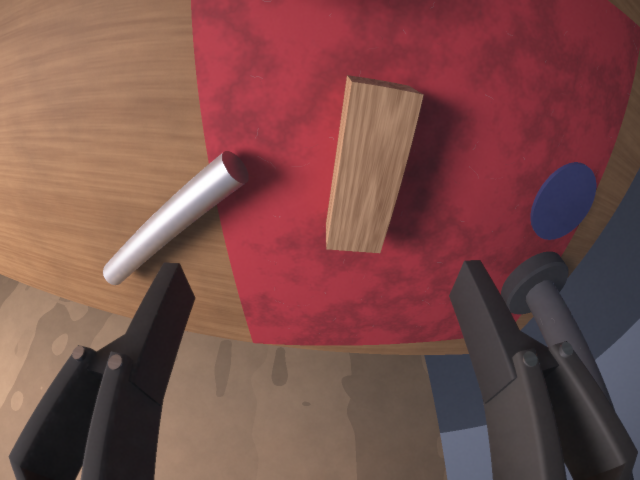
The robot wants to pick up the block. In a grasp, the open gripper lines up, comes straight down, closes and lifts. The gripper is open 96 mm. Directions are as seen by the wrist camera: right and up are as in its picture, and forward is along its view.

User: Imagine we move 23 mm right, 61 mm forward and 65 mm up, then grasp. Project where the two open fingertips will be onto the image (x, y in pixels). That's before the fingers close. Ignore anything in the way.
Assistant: (277, 151) and (441, 154)

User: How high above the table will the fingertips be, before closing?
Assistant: 34 mm

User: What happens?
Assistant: The fingers miss it, and close on air.
